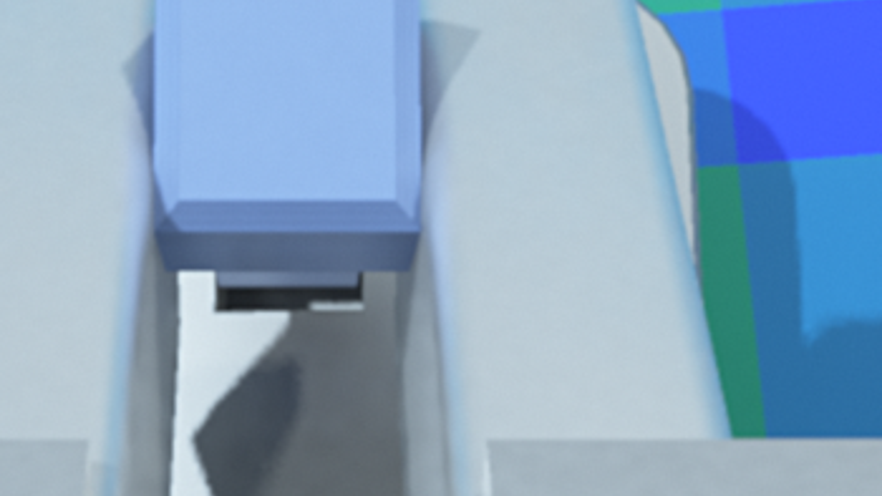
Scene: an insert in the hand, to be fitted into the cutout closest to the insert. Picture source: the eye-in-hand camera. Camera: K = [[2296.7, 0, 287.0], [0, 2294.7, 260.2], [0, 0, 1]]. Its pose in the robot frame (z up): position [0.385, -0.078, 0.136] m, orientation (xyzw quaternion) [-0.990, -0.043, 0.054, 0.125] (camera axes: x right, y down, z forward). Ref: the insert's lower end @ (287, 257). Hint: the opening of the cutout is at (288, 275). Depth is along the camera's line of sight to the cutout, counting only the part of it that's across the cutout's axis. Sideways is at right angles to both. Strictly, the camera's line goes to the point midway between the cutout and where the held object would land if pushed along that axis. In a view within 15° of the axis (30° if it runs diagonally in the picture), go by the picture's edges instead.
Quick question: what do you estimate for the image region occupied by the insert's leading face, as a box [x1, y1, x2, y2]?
[218, 228, 356, 285]

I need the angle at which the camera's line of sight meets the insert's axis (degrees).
10°

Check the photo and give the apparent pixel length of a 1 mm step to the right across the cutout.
18.3

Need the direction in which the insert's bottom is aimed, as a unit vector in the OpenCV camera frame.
[0.00, 0.18, 0.98]

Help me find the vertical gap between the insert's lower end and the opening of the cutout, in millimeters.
6.1 mm

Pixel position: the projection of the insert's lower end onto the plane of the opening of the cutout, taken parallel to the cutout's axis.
(298, 285)

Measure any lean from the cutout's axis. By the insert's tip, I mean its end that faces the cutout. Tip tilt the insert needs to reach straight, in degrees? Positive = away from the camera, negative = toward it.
-6°

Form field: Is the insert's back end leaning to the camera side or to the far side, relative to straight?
The back end leans 6° to the camera side.

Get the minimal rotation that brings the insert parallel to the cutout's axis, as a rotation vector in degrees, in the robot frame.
[-4, -6, 0]

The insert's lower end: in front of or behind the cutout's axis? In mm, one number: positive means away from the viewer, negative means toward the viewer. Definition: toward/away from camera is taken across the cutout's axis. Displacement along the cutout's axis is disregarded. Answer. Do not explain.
-0.7

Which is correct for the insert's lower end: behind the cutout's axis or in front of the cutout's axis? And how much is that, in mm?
In front, 0.7 mm

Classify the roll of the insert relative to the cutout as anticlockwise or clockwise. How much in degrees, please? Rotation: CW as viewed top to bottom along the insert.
0°

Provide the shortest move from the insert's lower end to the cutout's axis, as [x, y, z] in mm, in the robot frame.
[-0.6, 0.5, 0.0]

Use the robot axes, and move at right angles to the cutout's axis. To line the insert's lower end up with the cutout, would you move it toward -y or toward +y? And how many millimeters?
+y, 0.5 mm
